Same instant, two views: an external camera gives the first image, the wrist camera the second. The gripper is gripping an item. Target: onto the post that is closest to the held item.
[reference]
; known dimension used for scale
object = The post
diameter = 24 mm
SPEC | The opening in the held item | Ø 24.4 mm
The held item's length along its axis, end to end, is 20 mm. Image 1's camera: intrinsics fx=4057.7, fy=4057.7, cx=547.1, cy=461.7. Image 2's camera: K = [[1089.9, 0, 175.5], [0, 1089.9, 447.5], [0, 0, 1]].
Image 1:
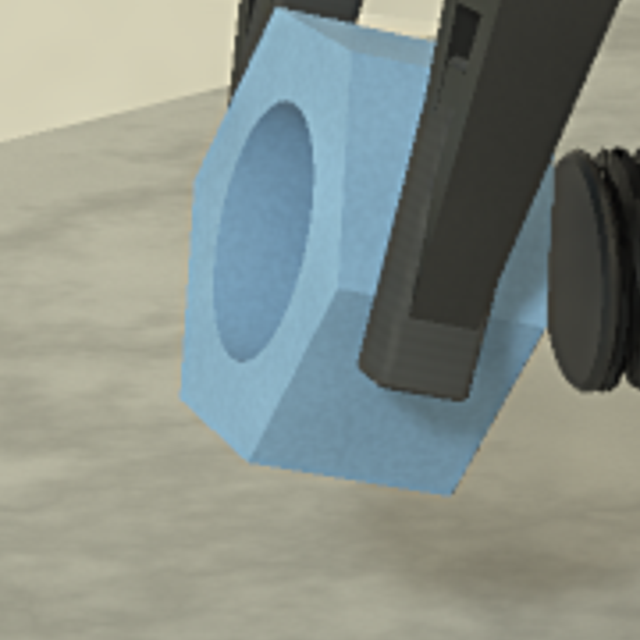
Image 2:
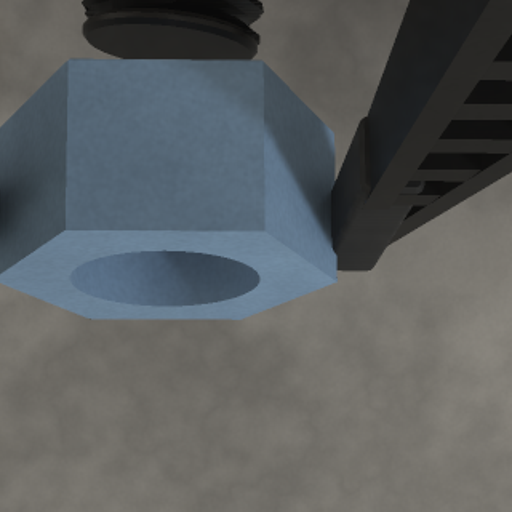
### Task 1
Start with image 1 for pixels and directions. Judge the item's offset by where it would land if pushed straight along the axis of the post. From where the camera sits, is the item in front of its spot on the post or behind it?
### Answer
in front
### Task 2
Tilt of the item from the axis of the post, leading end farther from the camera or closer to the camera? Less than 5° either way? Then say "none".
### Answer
farther
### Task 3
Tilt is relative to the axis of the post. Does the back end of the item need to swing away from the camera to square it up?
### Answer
Yes
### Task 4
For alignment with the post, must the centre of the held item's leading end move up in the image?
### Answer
no
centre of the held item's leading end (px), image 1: (463, 270)
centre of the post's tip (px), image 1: (570, 272)
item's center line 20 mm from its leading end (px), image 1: (266, 231)
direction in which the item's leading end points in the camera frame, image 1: [0.90, 0.16, 0.41]
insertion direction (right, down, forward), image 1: [0.96, -0.06, 0.26]
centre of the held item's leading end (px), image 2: (165, 130)
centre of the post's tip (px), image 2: (169, 48)
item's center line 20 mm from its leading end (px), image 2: (164, 277)
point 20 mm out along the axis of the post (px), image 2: (153, 203)
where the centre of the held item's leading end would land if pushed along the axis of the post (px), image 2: (174, 47)
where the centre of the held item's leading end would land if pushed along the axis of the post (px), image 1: (572, 264)
